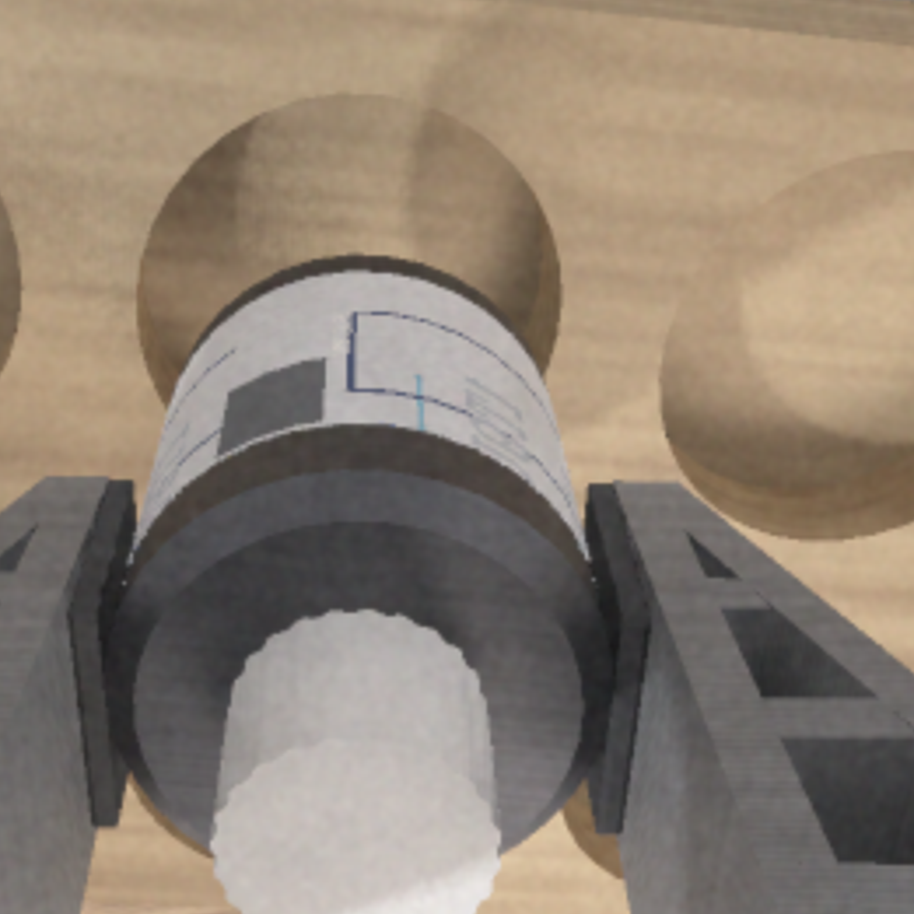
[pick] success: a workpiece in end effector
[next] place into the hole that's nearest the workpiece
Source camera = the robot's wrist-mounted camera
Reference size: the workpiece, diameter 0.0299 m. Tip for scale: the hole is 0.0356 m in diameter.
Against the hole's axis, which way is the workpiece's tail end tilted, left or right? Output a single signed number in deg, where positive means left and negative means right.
4
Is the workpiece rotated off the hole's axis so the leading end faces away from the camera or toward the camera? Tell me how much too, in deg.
Away, 1°
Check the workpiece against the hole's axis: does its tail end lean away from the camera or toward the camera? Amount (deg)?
Toward, 1°
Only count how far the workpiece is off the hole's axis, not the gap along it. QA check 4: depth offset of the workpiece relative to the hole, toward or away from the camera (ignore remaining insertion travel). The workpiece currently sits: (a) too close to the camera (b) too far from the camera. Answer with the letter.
b
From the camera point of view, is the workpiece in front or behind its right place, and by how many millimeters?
Behind, 5.0 mm
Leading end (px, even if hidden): (360, 433)
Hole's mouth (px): (349, 316)
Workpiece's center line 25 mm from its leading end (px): (358, 594)
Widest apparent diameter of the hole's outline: 426 px
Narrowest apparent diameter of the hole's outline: 407 px
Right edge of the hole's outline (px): (561, 282)
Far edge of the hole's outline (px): (376, 502)
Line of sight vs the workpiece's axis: 25°
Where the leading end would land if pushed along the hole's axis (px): (352, 371)
